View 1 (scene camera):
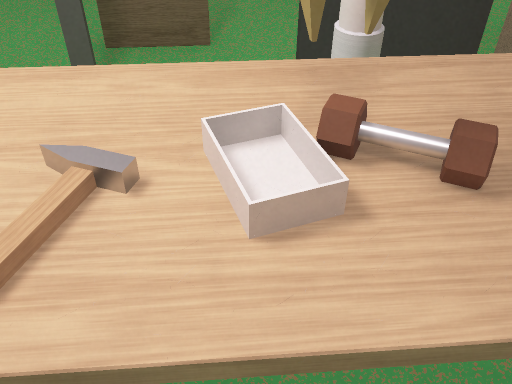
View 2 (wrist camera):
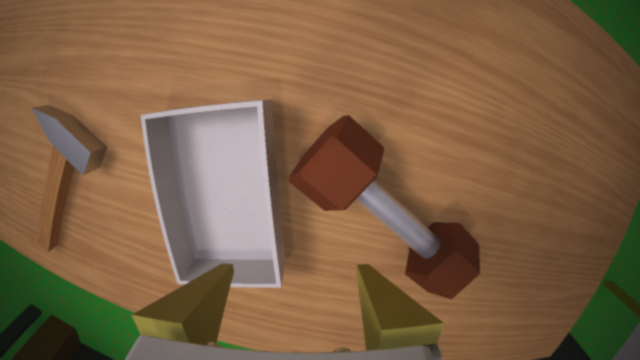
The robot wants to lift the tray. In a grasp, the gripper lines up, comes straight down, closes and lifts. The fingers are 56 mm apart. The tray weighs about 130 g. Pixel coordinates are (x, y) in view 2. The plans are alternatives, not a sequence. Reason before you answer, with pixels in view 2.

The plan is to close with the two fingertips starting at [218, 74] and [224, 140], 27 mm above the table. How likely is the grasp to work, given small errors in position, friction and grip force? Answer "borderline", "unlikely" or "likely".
Way in: clear.
The fingers overlap it by 19 mm from their tips.
Width at the pads: 3 mm
Once gripped, the pads press on it head-on.
Weight: about 130 g
Center of mass: [220, 194], 81 mm horizontally from the middle of where it's gripped
The pads can hold that.
Answer: likely

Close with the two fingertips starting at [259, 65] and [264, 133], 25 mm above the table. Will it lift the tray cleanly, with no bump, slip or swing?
Way in: a finger hits the tray at [262, 137].
Answer: No

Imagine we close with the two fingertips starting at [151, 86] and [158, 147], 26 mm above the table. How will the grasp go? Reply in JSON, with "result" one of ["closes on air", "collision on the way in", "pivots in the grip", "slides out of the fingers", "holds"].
Way in: a finger hits the tray at [149, 152].
Answer: {"result": "collision on the way in"}
